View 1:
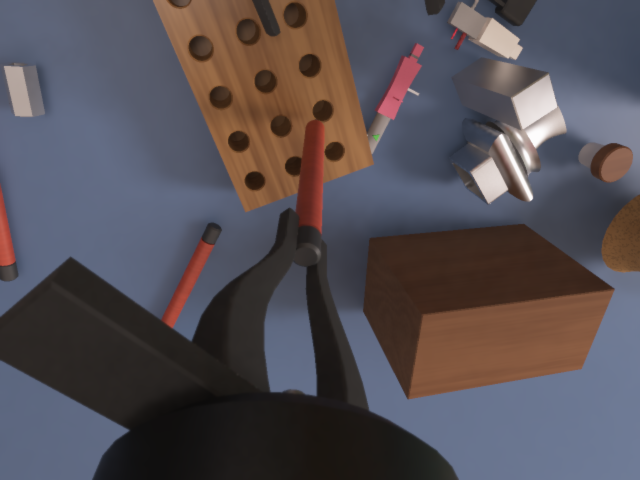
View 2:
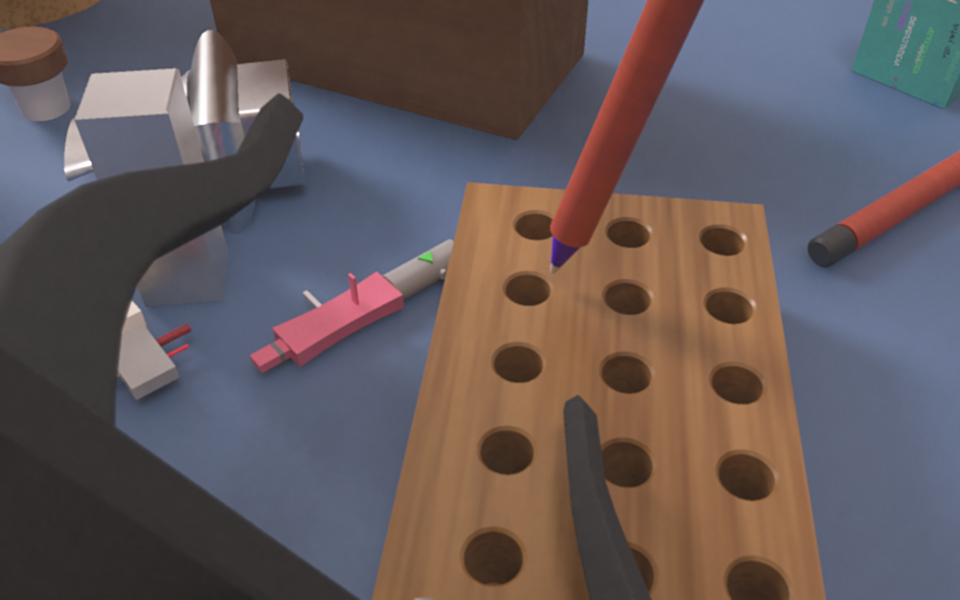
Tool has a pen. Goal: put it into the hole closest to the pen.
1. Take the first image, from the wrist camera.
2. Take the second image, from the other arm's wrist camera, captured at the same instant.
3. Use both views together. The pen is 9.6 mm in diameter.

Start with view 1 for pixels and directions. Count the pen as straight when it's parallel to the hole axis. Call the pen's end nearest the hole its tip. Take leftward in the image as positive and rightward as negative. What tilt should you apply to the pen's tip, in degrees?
14°

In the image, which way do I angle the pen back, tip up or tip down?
Tip down

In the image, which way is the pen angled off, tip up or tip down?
Tip up

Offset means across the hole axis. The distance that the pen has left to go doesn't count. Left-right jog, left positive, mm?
-4.6 mm

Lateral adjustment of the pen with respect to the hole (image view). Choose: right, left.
Right

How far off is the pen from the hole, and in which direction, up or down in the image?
3.5 mm down

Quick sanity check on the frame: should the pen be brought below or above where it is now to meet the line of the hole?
Above
